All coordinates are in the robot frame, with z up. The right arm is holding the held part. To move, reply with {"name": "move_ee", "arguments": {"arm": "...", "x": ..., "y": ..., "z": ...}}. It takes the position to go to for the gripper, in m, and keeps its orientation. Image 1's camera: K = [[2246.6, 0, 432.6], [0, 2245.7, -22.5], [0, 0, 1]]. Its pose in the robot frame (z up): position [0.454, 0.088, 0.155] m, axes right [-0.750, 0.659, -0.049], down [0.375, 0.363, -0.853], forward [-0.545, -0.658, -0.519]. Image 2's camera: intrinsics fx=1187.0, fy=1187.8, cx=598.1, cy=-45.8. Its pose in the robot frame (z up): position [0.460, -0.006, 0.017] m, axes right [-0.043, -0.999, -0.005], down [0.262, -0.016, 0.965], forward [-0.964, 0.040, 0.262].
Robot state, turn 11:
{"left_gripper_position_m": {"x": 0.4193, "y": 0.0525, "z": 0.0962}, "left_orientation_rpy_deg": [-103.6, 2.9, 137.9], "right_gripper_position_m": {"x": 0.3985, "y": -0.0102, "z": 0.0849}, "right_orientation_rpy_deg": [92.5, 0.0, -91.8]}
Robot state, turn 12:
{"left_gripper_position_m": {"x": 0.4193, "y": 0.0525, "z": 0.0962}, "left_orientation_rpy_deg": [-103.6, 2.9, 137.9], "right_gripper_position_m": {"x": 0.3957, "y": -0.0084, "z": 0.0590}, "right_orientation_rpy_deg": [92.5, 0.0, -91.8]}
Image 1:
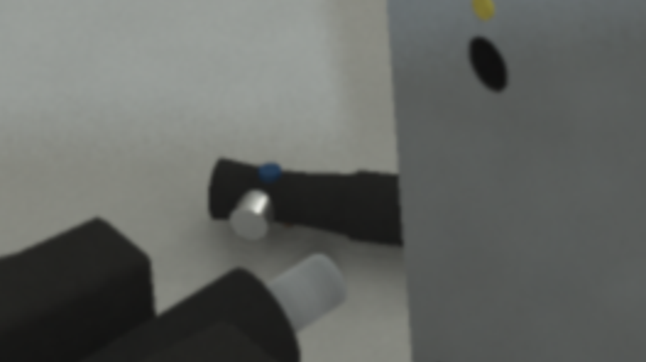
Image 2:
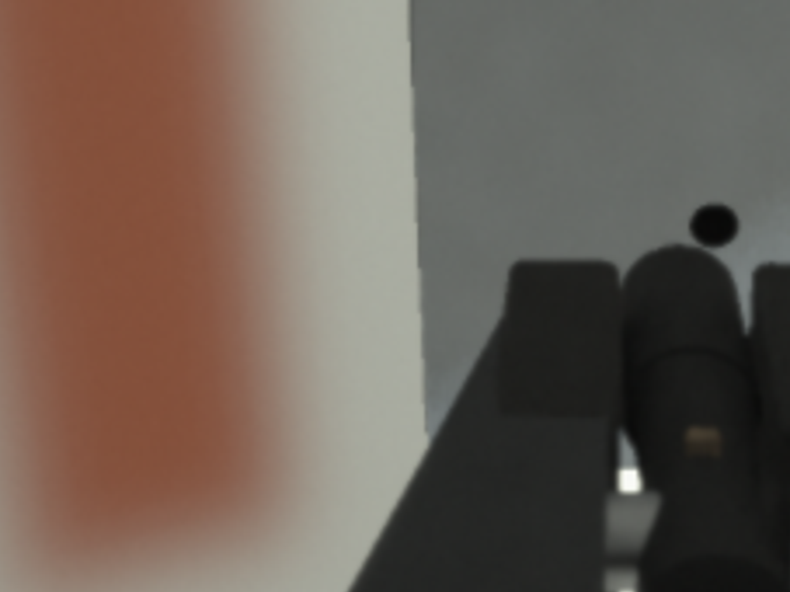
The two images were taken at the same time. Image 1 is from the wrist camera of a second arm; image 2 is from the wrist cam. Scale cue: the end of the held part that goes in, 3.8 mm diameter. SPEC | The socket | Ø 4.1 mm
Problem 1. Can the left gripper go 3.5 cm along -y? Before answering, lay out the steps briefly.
Now at {"x": 0.4193, "y": 0.0525, "z": 0.0962}
Move by {"x": 0.0000, "y": -0.0350, "z": 0.0000}
x: 0.4193 + 0.0000 = 0.4193
y: 0.0525 - 0.0350 = 0.0175
z: 0.0962 + 0.0000 = 0.0962
Answer: {"name": "move_ee", "arguments": {"arm": "left", "x": 0.4193, "y": 0.0175, "z": 0.0962}}

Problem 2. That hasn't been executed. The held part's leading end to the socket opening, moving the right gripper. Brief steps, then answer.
Now at {"x": 0.3957, "y": -0.0084, "z": 0.0590}
Move by {"x": -0.0182, "y": -0.0040, "z": 0.0067}
x: 0.3957 - 0.0182 = 0.3775
y: -0.0084 - 0.0040 = -0.0124
z: 0.0590 + 0.0067 = 0.0657
Answer: {"name": "move_ee", "arguments": {"arm": "right", "x": 0.3775, "y": -0.0124, "z": 0.0657}}

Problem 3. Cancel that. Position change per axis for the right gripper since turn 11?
{"x": -0.0028, "y": 0.0018, "z": -0.0259}
